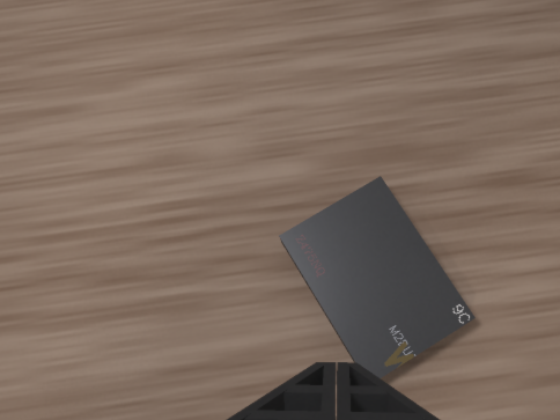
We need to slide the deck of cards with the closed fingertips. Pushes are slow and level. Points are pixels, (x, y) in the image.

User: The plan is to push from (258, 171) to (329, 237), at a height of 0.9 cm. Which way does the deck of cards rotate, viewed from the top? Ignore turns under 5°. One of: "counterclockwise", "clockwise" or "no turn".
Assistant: no turn
